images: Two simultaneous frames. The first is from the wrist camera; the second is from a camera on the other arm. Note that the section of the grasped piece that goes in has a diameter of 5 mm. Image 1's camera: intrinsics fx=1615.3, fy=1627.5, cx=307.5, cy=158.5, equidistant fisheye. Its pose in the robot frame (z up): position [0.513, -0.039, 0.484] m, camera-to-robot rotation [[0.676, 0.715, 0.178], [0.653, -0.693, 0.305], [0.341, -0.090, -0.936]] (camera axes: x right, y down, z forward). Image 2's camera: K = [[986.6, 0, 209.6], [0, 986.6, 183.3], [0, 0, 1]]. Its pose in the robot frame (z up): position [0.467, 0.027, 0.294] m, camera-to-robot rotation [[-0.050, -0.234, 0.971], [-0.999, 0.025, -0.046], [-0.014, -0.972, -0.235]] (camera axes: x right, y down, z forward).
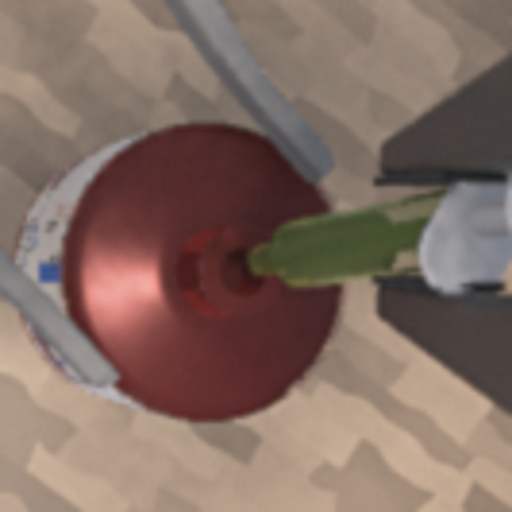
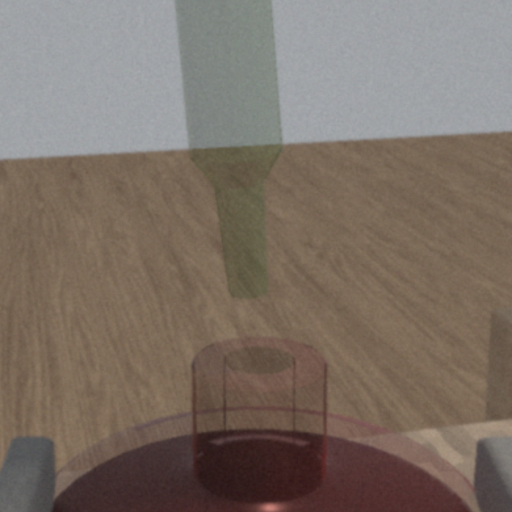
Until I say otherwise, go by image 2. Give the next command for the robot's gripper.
Tilt the grasped piece's rear end 4.5 deg to the right, pivoting on its tip. Move the grasped piece 1.1 mm to the right and 1.1 mm away from the viewer. Then push it straight in.
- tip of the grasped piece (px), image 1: [260, 260]
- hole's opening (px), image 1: [243, 271]
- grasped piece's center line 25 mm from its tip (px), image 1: [333, 248]
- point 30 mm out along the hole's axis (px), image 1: [315, 270]
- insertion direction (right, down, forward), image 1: [-0.36, 0.07, 0.93]
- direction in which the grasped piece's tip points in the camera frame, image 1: [-0.41, 0.12, 0.90]
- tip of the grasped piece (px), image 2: [248, 292]
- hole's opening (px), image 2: [259, 359]
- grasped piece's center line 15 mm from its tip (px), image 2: [235, 146]
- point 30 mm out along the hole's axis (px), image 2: [258, 70]
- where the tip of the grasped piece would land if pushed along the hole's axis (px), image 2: [248, 364]
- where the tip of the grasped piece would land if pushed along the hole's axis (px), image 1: [243, 261]

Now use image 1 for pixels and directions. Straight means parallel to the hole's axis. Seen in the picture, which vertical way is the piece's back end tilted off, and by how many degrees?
Up, 2.9°

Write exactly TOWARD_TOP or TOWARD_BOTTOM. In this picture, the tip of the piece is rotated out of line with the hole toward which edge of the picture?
TOWARD_BOTTOM
